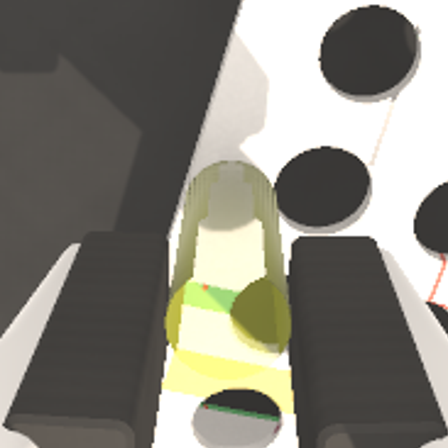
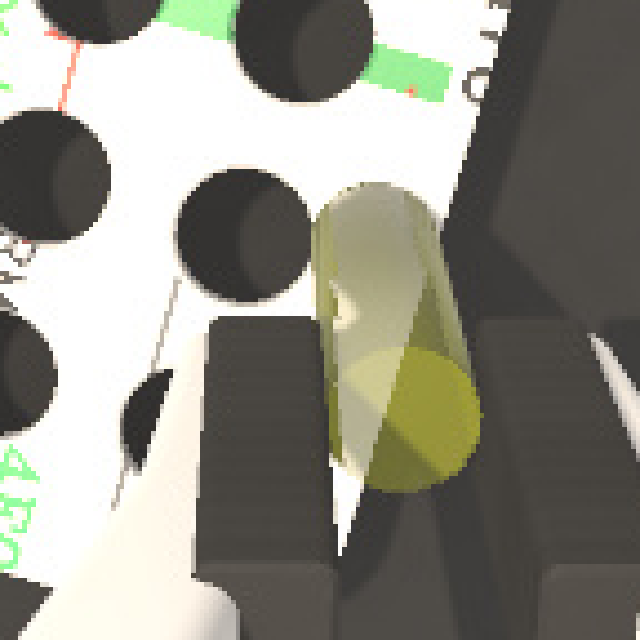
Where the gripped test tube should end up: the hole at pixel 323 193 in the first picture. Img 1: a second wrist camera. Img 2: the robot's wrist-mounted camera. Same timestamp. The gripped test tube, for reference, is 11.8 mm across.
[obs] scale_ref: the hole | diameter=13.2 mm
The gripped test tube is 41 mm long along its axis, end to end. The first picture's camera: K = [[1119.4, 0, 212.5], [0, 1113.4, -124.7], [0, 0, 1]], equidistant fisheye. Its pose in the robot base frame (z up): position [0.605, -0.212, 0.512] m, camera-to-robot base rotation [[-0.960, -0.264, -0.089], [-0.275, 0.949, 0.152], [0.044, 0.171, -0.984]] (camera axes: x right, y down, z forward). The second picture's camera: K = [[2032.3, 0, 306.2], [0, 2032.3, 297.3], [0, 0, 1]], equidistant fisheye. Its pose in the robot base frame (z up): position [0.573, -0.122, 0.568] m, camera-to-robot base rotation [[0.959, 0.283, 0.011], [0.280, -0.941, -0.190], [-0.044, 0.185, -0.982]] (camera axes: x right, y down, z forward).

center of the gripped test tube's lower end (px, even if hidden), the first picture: (230, 201)
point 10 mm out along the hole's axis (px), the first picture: (334, 228)
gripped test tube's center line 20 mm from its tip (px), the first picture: (229, 252)
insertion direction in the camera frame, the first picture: [-0.04, -0.17, 0.98]
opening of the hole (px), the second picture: (243, 238)
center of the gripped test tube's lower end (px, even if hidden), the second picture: (373, 239)
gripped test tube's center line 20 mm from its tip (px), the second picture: (385, 316)
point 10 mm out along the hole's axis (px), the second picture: (235, 256)
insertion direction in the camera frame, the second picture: [0.04, -0.19, 0.98]
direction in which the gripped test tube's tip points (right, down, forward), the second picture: [-0.02, -0.35, 0.94]
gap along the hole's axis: 1.1 mm
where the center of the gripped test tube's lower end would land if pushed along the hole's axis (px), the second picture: (373, 237)
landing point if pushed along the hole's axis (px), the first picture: (230, 197)
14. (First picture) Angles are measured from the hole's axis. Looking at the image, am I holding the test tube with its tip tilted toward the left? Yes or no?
No
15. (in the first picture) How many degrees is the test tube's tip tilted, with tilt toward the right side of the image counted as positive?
1.5°
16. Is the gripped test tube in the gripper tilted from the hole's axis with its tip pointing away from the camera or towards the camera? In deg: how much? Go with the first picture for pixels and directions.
10.5° away
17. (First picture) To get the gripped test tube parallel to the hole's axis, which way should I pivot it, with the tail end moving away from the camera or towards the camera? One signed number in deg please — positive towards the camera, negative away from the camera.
-10.5
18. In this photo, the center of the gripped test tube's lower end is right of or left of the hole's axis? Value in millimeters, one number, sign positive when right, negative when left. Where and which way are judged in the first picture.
-12.0
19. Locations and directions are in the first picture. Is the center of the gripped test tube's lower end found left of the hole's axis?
yes
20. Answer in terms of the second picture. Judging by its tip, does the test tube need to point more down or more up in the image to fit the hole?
down
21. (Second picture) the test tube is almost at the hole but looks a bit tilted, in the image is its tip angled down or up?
its tip is angled up.
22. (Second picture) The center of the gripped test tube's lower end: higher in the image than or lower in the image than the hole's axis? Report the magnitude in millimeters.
0.2 mm higher
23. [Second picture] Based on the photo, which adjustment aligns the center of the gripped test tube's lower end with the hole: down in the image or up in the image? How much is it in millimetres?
0.2 mm down
